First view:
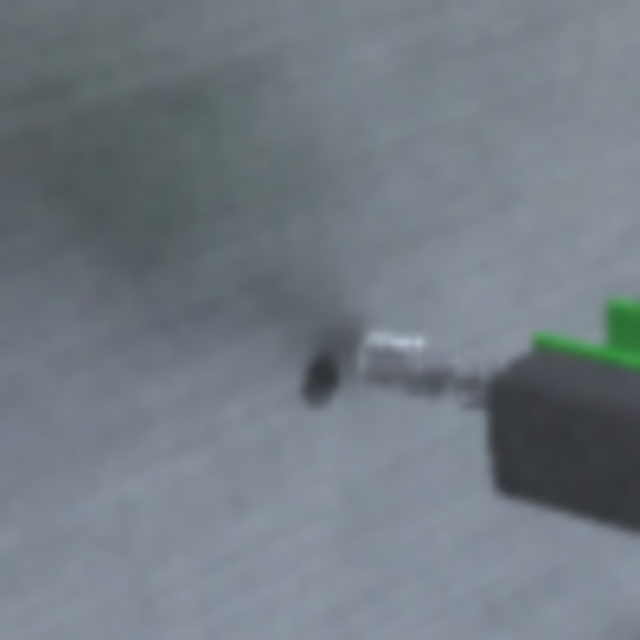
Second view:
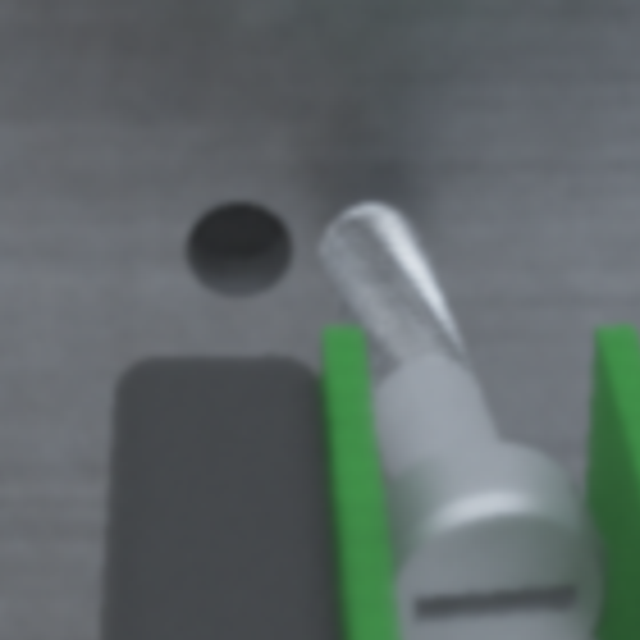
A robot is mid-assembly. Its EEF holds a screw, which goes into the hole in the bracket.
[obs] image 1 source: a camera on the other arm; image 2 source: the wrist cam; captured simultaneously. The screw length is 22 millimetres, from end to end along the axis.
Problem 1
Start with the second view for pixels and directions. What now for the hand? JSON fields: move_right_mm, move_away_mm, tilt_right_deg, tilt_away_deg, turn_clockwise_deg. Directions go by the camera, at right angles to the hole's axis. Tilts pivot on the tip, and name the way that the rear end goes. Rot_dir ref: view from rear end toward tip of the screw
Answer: {"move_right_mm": -5.1, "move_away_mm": -0.2, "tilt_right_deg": -6, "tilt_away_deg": -1, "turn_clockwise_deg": 0}
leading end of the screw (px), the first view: [370, 359]
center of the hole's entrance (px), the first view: [321, 382]
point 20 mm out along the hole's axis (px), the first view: [546, 443]
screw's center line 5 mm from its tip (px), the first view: [429, 372]
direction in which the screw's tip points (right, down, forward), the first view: [-0.90, -0.18, 0.41]
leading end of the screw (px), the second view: [369, 248]
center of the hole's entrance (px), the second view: [239, 249]
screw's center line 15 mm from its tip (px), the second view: [447, 468]
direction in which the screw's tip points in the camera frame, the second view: [-0.13, -0.37, 0.92]
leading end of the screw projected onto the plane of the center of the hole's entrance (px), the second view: [368, 243]
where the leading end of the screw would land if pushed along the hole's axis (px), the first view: [366, 358]
